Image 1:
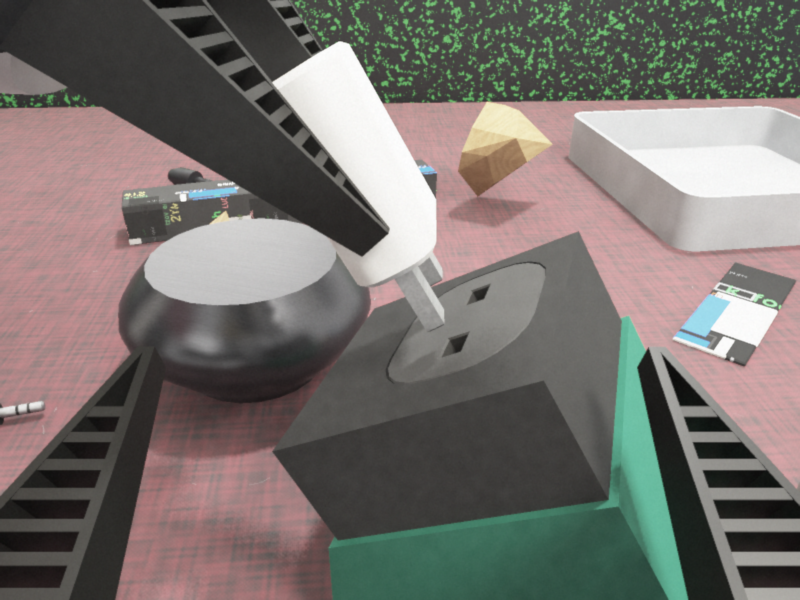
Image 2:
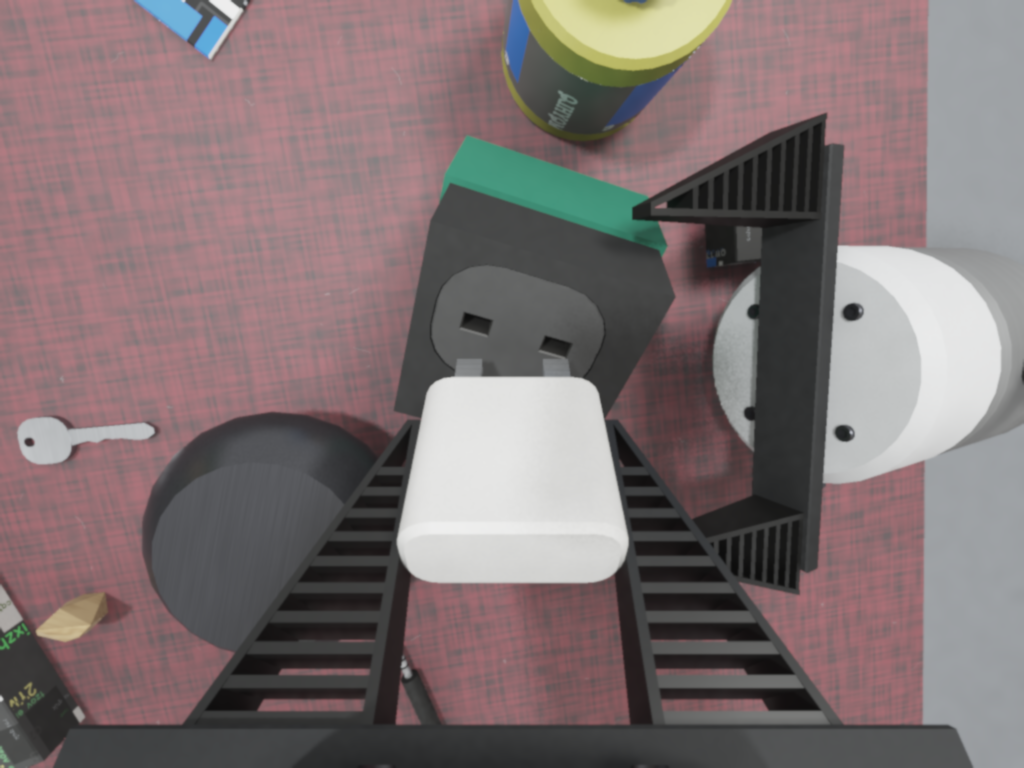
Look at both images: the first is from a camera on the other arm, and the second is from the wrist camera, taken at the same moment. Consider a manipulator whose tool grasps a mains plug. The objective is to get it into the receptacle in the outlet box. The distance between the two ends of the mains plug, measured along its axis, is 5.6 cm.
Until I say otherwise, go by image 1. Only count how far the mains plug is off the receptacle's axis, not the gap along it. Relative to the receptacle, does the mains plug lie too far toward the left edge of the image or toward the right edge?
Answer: It lies too far toward the left edge.
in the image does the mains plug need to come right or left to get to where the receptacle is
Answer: right
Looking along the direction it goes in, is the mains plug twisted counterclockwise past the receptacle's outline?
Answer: Yes.
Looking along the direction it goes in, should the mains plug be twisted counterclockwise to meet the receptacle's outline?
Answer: No.
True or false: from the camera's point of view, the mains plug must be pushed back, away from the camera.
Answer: False
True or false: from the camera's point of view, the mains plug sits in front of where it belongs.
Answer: False
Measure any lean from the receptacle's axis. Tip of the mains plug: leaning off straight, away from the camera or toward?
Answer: Away
